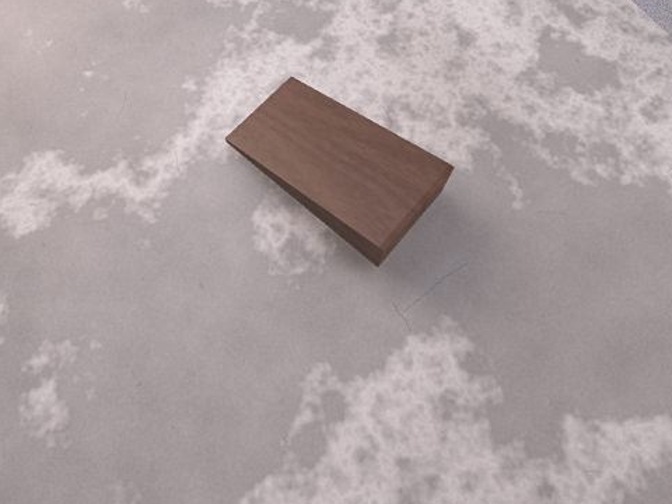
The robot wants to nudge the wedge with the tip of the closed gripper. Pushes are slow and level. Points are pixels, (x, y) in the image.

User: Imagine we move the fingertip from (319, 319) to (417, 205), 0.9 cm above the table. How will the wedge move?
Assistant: It slides, and turns counterclockwise by about 30° (seen from above).
